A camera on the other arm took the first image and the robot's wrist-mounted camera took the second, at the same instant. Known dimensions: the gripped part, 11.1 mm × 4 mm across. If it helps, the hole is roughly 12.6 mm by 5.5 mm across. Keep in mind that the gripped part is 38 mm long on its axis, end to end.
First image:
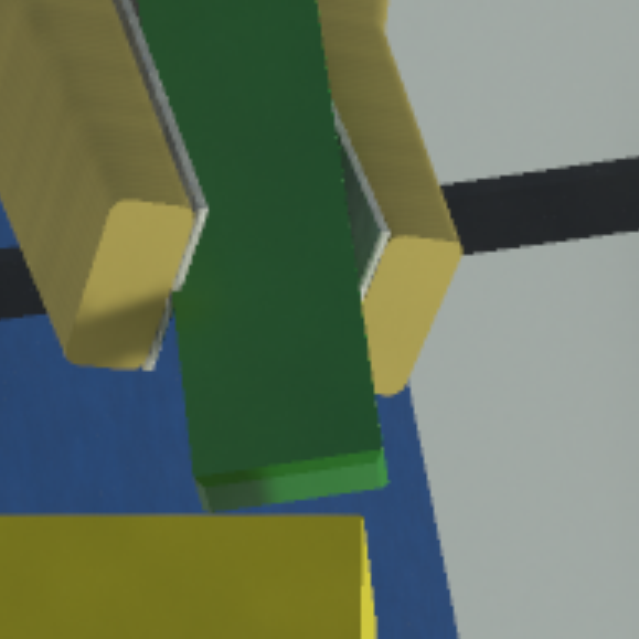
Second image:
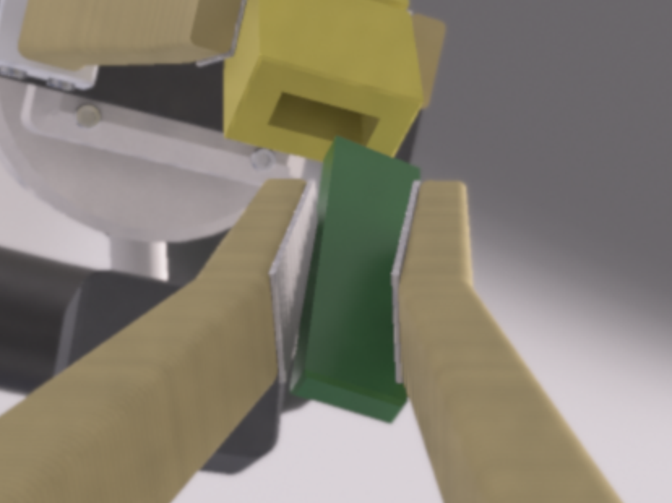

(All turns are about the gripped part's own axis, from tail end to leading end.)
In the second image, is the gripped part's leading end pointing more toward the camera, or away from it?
Away
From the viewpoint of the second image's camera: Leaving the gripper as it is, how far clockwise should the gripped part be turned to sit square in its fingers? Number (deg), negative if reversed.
-28.0
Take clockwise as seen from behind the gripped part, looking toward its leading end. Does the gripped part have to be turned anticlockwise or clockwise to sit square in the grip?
Anticlockwise
